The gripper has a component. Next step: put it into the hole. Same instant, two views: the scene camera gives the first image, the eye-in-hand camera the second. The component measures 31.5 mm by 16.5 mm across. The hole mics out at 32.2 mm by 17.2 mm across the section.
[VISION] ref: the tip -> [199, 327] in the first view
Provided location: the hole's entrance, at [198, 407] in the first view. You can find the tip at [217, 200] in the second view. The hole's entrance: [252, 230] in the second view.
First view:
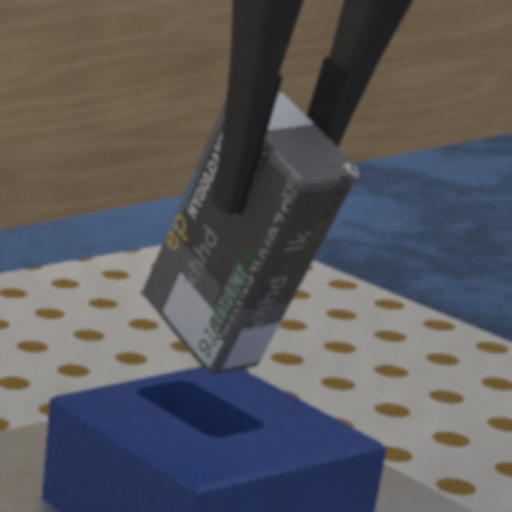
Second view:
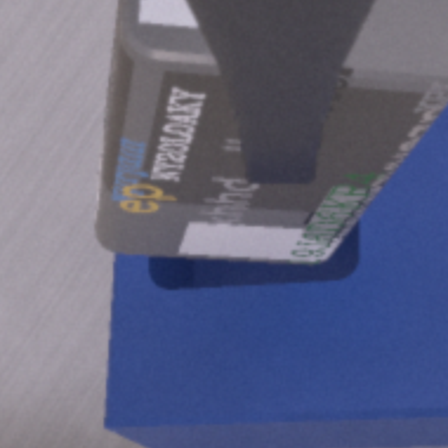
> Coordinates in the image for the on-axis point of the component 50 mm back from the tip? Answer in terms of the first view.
[282, 154]
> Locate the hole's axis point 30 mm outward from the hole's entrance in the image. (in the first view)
[213, 291]
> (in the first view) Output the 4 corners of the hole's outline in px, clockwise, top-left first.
[130, 389], [185, 378], [270, 426], [213, 439]
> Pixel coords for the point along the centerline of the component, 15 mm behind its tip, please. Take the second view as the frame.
[234, 158]
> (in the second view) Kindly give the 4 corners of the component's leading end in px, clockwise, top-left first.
[104, 139], [328, 155], [329, 263], [97, 249]
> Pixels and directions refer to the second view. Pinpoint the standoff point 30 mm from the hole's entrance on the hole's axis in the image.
[200, 155]
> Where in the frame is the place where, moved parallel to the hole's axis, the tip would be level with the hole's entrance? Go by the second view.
[252, 249]
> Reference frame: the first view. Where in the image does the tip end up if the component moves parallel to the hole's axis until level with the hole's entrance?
[188, 410]
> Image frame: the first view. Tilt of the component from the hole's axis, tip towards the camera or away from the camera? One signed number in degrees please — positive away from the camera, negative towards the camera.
+17.1
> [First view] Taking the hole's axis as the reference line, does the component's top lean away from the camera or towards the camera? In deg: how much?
towards, 17.1°
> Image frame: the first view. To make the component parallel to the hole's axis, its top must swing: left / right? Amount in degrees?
left, 14.6°
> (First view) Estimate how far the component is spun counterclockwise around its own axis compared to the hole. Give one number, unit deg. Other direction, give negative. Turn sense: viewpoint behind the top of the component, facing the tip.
+0.1
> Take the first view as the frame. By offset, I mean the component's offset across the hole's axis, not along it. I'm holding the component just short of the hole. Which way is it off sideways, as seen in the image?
Left.
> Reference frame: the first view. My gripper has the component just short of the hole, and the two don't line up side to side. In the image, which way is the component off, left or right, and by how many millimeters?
Left, 2.3 mm
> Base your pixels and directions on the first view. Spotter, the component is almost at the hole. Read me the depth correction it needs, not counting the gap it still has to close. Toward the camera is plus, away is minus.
-2.0 mm
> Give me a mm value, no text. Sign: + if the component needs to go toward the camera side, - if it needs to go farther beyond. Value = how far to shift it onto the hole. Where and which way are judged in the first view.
-2.0
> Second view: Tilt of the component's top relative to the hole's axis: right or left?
right
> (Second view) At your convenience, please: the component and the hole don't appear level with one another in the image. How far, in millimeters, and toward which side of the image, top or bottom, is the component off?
Toward the bottom, 3.1 mm
